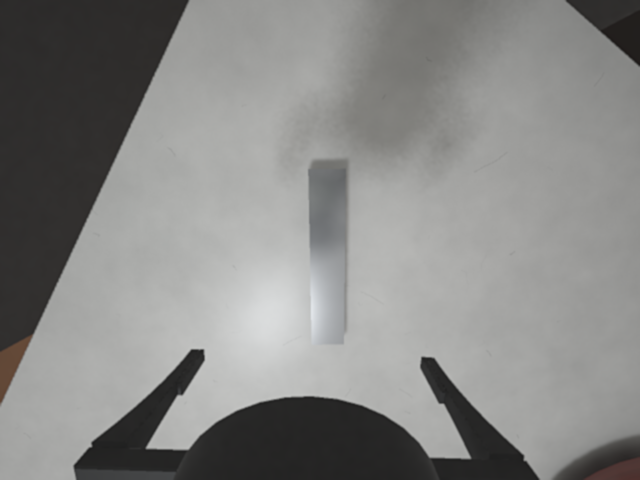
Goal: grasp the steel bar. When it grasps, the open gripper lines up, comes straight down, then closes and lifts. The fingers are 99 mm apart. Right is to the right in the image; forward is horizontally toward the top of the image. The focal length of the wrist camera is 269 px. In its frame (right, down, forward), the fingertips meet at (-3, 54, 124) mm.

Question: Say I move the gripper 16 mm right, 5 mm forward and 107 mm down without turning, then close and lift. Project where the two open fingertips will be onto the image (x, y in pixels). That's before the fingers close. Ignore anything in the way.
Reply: (276, 267) and (393, 272)

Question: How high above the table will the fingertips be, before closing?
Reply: 20 mm

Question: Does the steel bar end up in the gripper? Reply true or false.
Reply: false
